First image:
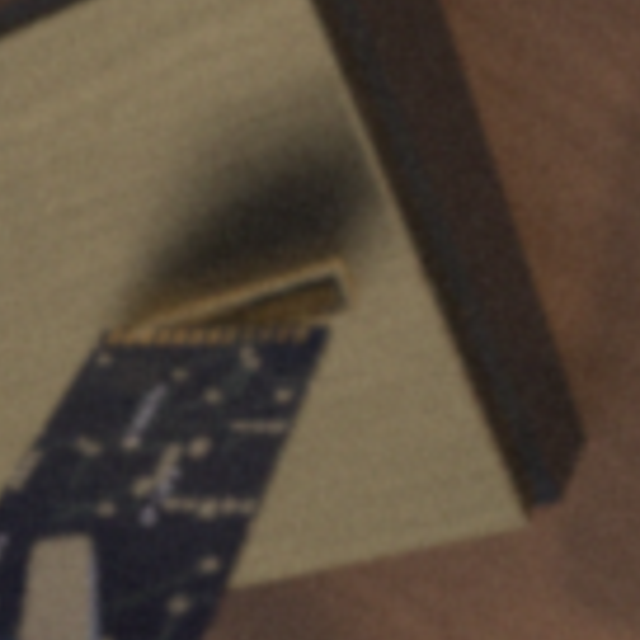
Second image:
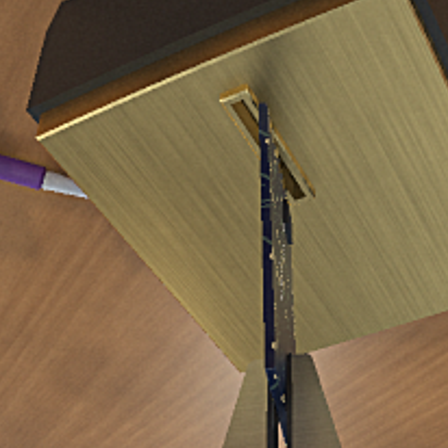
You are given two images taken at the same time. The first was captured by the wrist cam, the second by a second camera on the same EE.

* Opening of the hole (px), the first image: (221, 327)
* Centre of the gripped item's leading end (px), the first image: (214, 333)
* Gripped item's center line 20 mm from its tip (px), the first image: (169, 419)
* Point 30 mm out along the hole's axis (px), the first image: (150, 461)
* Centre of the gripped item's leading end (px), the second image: (274, 155)
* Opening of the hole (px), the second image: (270, 152)
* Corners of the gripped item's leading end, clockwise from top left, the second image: (258, 102), (266, 101), (288, 203), (280, 204)
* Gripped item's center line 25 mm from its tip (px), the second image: (278, 248)
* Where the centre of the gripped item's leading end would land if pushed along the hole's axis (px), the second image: (274, 155)
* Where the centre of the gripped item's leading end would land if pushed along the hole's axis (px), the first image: (215, 332)
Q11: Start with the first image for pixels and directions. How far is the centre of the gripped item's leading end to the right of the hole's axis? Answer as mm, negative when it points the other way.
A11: 0
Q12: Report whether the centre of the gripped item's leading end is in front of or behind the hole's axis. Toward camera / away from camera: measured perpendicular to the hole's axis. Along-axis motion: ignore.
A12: Behind
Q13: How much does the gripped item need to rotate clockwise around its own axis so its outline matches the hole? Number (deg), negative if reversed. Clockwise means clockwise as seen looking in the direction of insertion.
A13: -17
